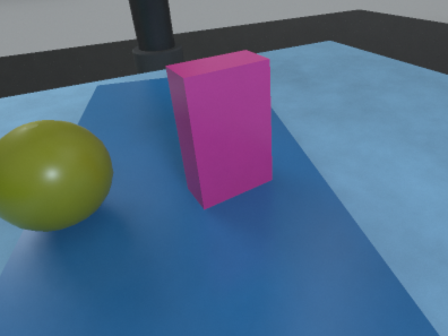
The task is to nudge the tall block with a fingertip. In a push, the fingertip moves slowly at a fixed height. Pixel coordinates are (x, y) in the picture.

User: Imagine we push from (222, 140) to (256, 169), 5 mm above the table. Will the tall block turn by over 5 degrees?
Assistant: Yes
